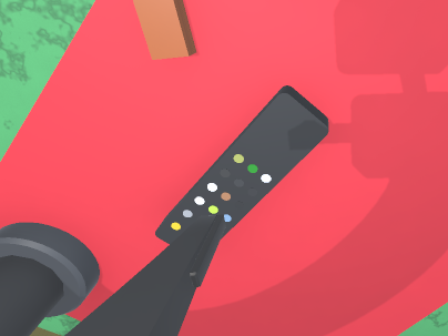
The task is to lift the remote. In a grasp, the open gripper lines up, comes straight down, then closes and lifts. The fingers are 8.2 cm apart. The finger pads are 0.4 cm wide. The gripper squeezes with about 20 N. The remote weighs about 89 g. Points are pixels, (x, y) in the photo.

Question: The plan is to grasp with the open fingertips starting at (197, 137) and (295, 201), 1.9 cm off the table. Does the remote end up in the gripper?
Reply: No
